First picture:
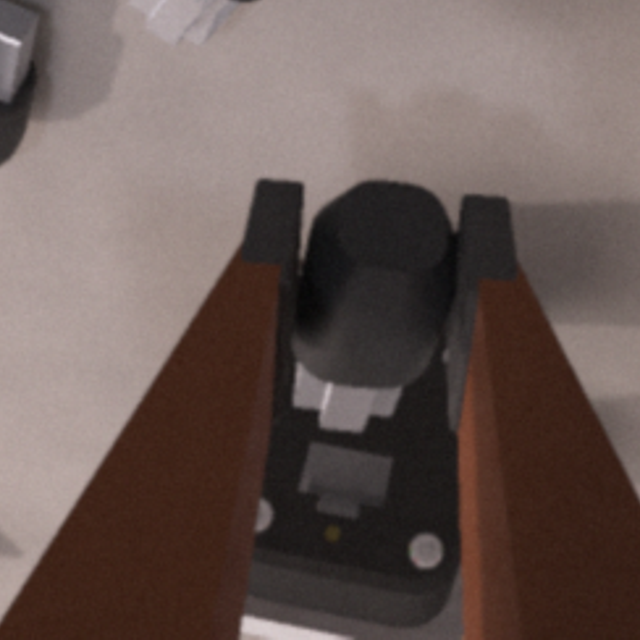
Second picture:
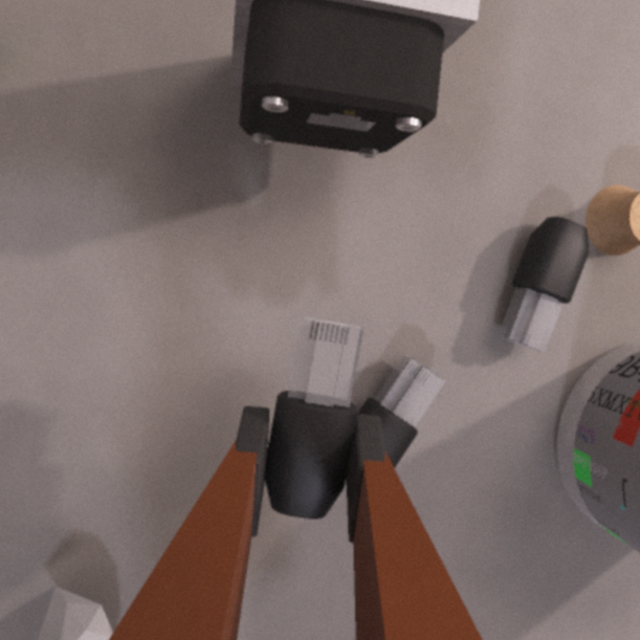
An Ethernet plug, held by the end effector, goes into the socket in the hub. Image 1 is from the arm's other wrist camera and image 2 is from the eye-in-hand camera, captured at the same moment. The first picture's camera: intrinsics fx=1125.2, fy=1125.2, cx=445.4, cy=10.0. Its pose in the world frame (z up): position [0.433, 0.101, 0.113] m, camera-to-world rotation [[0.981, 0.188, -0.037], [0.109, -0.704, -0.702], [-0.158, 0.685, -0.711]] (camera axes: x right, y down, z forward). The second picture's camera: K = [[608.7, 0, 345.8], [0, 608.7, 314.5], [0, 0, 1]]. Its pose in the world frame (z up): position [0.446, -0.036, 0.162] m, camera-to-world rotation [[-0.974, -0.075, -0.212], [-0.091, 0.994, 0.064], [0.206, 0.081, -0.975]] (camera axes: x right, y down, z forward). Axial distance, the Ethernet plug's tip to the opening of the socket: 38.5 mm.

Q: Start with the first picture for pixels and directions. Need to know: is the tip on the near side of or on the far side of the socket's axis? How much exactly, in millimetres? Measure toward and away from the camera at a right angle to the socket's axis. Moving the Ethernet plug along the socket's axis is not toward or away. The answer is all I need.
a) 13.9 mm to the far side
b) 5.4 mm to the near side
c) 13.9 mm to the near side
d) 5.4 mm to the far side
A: b
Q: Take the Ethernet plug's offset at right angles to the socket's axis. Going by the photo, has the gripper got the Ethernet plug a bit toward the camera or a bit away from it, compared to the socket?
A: A bit toward the camera, 5.4 mm.
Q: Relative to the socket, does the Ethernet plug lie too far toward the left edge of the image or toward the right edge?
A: It lies too far toward the left edge.
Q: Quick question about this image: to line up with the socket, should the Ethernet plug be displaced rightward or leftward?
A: It should be displaced rightward.
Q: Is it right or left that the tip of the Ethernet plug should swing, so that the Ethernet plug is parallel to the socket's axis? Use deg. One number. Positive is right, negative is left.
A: 5
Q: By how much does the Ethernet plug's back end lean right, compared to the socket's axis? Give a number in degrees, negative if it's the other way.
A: 5
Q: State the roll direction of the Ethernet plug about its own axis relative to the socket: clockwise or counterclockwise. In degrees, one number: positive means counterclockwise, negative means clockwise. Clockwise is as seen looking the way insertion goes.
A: 8
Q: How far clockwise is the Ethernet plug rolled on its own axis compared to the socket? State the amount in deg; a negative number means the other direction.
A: -8
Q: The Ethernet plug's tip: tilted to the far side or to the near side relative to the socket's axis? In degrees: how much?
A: 2° to the far side
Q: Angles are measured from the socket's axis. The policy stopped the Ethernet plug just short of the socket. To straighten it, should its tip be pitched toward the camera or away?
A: Its tip should be pitched toward the camera.
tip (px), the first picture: [344, 385]
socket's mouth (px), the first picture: [346, 474]
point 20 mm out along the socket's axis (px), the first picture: [353, 412]
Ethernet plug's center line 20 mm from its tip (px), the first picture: [369, 304]
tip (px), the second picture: [332, 322]
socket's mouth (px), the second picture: [340, 122]
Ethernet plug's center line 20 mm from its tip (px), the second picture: [313, 425]
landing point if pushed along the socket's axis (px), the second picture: [350, 116]
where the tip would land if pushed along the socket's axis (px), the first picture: [332, 511]
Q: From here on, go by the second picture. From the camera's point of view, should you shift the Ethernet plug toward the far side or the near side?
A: The far side
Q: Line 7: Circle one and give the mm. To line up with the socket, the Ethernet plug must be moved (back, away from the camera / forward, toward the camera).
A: Back, away from the camera, 5.3 mm
